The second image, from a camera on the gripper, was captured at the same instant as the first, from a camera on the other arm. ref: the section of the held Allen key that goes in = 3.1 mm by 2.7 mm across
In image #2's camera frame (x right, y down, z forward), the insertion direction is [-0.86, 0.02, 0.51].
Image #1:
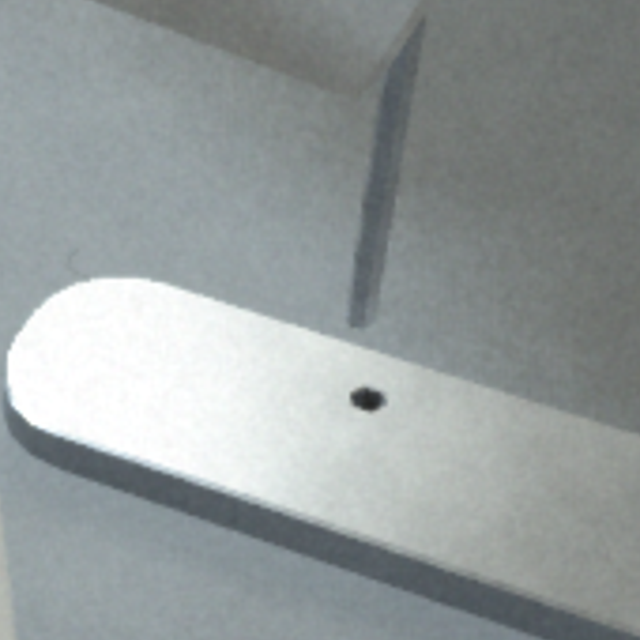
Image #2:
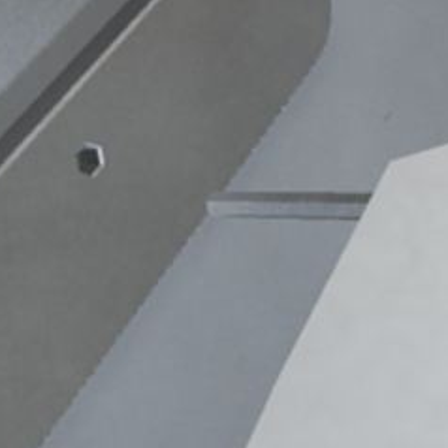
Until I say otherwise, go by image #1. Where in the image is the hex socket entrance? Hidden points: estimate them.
(368, 398)
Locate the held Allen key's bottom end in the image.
(359, 320)
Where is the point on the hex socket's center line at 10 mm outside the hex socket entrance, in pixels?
(381, 326)
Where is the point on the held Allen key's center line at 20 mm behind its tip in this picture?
(386, 151)
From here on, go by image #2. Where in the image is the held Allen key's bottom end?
(214, 204)
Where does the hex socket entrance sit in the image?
(90, 159)
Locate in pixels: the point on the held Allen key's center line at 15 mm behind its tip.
(314, 205)
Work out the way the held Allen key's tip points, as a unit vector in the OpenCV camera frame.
[-0.86, 0.02, 0.51]
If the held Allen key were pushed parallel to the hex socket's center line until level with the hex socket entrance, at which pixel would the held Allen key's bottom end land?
(119, 202)
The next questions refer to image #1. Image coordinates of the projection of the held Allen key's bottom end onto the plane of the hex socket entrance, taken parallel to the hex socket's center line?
(340, 438)
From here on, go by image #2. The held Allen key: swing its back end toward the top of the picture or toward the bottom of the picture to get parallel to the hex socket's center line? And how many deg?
0°
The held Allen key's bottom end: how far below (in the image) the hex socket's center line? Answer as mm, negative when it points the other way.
5.3
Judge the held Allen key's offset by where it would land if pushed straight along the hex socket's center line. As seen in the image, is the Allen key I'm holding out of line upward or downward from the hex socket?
downward
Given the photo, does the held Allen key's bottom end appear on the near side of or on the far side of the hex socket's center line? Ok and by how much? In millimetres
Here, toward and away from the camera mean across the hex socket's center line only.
4.6 mm to the far side
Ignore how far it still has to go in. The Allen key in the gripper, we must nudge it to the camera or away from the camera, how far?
To the camera, 4.6 mm.
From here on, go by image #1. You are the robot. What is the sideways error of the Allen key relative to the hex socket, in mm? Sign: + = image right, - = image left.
-2.2 mm
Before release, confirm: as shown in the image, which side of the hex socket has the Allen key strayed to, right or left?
Left
